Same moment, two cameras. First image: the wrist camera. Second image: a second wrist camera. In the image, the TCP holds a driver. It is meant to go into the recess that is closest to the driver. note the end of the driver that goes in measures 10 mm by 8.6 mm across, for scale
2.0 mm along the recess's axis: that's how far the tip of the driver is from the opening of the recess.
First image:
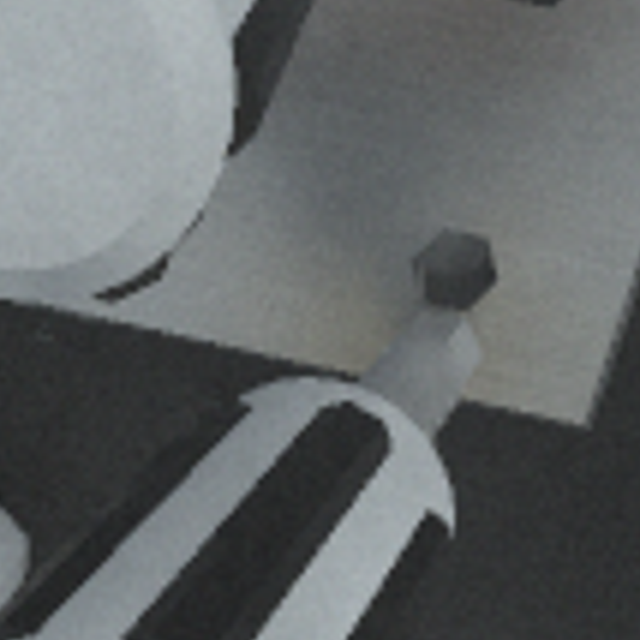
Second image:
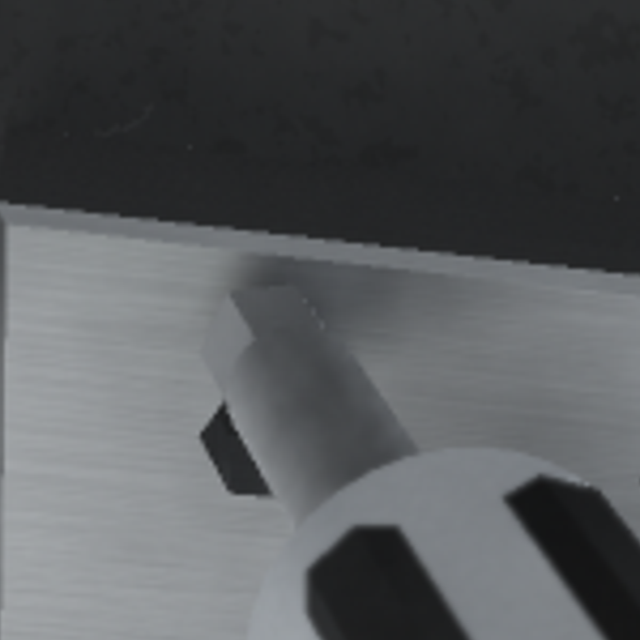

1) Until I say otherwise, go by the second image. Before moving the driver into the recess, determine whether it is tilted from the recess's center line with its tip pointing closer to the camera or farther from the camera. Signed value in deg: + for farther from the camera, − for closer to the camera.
-1
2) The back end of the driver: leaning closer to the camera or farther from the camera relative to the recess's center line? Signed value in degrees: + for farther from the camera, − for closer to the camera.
1
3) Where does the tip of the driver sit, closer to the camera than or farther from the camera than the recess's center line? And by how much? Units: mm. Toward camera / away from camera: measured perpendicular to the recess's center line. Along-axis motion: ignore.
closer, 8.7 mm
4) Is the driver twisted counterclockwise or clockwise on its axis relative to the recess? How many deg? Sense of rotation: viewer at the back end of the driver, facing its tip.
counterclockwise, 9°
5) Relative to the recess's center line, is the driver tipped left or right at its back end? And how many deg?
right, 12°
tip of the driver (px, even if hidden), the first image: (441, 349)
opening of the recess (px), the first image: (454, 270)
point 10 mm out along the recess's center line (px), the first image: (453, 298)
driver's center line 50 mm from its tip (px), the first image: (320, 507)
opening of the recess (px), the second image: (266, 442)
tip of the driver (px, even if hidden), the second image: (263, 341)
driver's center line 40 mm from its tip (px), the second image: (406, 570)
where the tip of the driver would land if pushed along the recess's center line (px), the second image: (263, 332)
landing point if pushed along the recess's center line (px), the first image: (441, 343)
